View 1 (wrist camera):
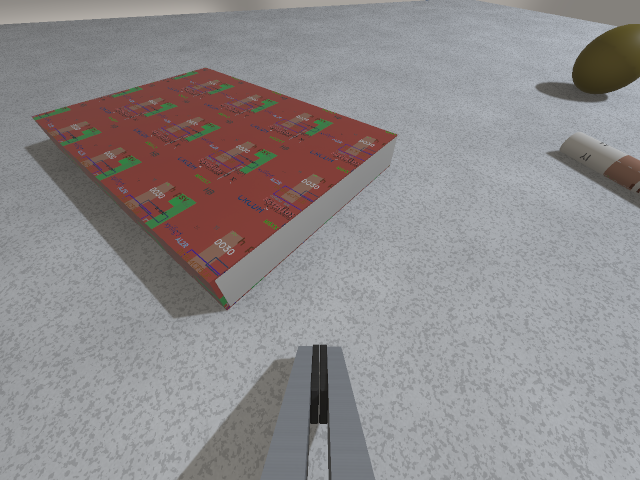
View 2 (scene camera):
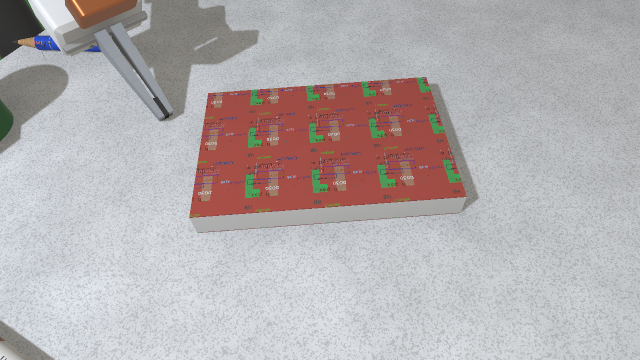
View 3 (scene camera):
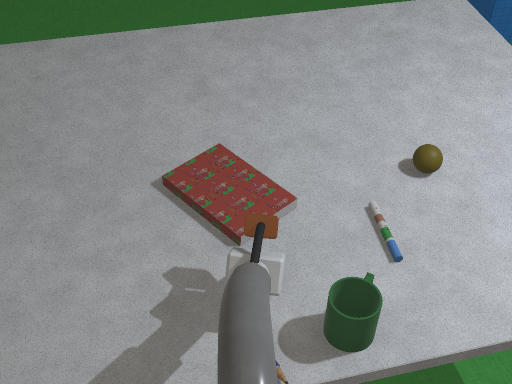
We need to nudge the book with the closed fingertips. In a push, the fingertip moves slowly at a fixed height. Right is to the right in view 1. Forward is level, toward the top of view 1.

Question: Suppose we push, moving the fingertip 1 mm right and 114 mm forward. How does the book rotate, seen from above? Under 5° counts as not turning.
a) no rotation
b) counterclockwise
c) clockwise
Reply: b
